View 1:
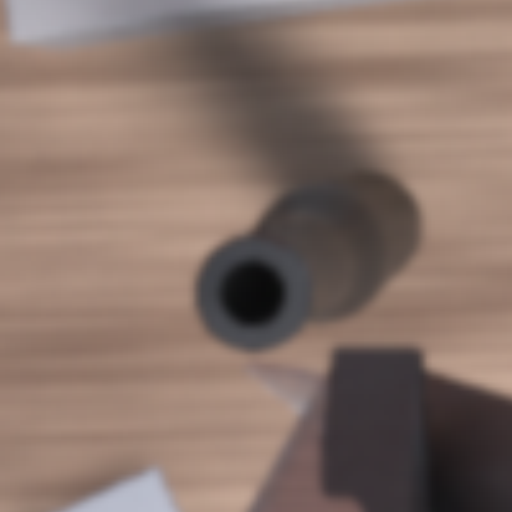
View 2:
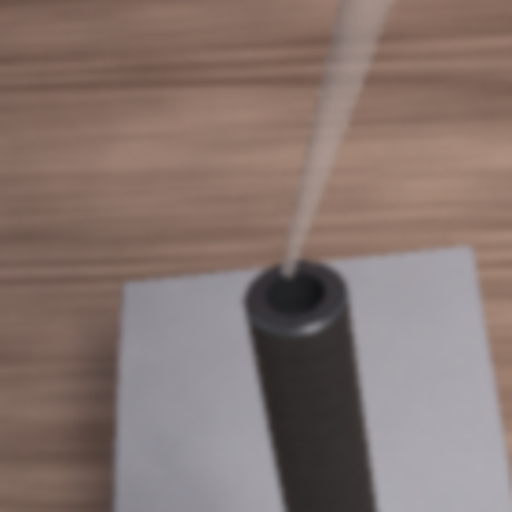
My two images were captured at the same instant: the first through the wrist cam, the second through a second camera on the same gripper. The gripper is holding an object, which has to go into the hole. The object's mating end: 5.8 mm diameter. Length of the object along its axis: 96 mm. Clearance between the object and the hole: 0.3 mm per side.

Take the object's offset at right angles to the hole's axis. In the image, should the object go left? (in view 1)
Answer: Yes
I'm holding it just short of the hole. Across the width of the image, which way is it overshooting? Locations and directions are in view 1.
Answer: To the right.
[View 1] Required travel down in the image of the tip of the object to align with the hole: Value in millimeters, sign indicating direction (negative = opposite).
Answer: -6
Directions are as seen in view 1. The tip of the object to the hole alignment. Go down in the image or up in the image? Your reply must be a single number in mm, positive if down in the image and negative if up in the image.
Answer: -6
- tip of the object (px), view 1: (249, 366)
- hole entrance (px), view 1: (252, 293)
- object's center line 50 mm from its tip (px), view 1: (391, 429)
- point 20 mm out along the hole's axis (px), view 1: (224, 310)
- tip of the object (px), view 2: (286, 271)
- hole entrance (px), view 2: (295, 293)
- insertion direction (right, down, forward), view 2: [0.00, 0.75, 0.67]
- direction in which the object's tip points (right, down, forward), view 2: [-0.31, 0.72, 0.63]
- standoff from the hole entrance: 9 mm
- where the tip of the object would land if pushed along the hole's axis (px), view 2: (296, 334)
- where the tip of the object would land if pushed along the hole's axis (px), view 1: (260, 356)
